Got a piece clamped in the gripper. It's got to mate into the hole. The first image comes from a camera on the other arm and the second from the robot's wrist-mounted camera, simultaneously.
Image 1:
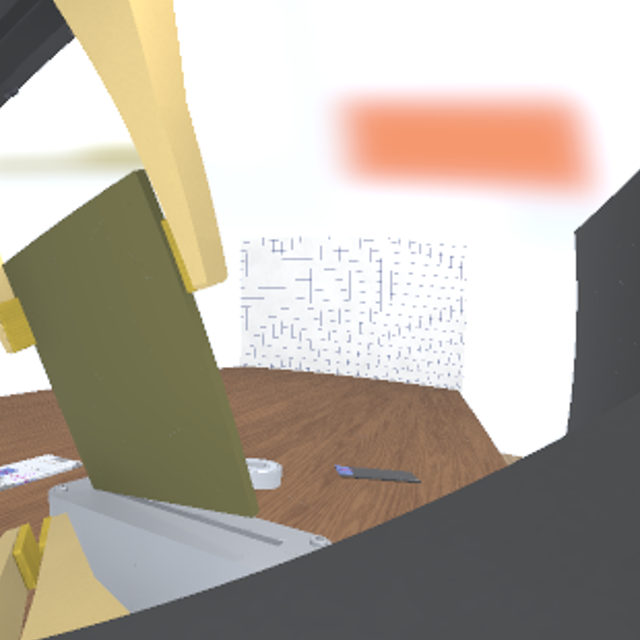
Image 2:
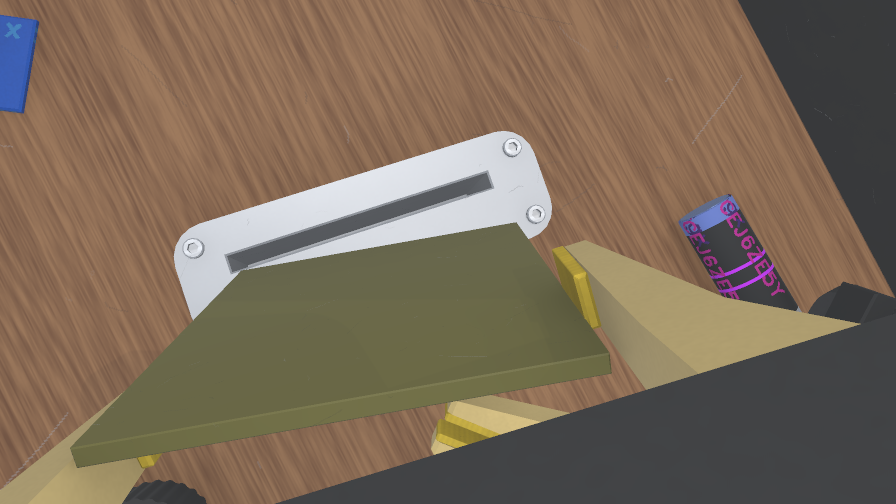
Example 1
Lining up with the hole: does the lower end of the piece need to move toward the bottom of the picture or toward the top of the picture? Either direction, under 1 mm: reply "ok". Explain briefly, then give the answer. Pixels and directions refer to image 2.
Lower end at x=380, y=251, hole at x=364, y=220
Gap along the axis ≈ 6.5 mm
Pushed straight in, it lands at x=379, y=254
Its miss has a component of 33.6 px toward the bottom of the picture
Scale that way ≈ 3.9 px/mm
Offset = 33.6 / 3.9 = 8.6 mm
Answer: Up
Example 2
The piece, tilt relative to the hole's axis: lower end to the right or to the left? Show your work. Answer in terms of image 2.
Lower end at x=380, y=251
50 mm back along its center line: x=362, y=324
If it were straight, that would be at x=391, y=224
The difference has a component of 27.4 px to the left
At about 5.95 px/mm, that's 27.4 / 5.95 = 4.6 mm
Its top leans asin(4.6 / 50) = 5° that way, so its lower end points to the right
Answer: Right
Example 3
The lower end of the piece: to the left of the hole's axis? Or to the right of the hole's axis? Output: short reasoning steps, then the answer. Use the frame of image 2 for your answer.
Lower end at x=380, y=251, hole at x=364, y=220
Gap along the axis ≈ 6.5 mm
Pushed straight in, it lands at x=379, y=254
Its miss has a component of 15.4 px to the right
Scale that way ≈ 3.96 px/mm
Offset = 15.4 / 3.96 = 3.9 mm
Answer: Right
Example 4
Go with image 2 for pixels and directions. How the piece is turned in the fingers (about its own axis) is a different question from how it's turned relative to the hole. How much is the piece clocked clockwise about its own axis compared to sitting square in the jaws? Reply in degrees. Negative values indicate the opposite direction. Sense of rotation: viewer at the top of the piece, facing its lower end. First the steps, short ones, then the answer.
Across its lower end, its midline runs from x=243, y=275 to x=516, y=227
Square in the fingers, that would run from x=249, y=293 to x=512, y=209
So it's rolled about 8° clockwise
Answer: 8
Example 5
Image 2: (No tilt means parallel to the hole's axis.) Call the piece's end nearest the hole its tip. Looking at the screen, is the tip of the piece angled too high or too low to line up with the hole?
Too high
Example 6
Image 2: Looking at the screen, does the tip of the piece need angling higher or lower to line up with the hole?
Lower
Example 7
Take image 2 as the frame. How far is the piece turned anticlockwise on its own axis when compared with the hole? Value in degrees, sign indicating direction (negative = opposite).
-8
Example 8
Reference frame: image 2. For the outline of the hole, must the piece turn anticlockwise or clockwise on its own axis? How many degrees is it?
8 degrees anticlockwise
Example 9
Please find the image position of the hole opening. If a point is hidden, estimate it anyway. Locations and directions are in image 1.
x=179, y=511
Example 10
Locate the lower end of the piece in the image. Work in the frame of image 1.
x=162, y=499
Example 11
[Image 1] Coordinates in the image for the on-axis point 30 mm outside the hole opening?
x=182, y=413
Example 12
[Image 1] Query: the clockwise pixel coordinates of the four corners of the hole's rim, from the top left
x=96, y=488, x=105, y=485, x=284, y=540, x=277, y=545
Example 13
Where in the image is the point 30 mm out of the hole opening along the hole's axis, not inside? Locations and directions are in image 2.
x=366, y=200
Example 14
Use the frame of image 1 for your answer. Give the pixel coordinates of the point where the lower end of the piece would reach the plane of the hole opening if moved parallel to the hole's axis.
x=161, y=520
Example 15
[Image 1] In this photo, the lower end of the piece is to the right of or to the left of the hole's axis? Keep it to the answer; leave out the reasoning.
Left
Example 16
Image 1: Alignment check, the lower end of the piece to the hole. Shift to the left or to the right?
Right
